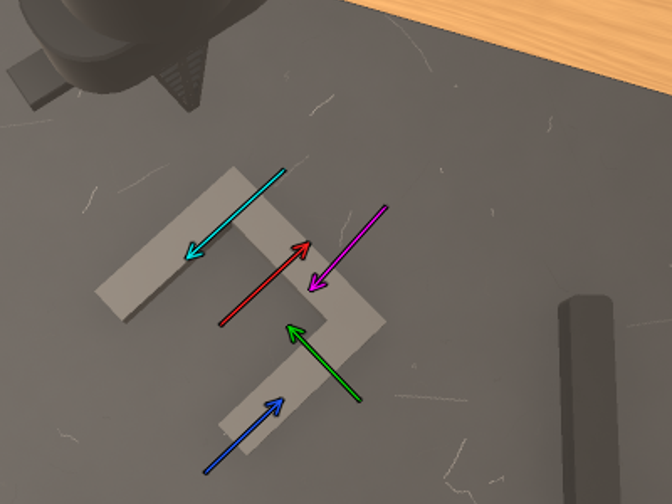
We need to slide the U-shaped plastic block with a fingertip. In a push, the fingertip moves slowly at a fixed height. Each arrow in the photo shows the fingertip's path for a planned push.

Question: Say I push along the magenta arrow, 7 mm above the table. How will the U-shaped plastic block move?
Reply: It slides, and turns clockwise by about 10° (seen from above).
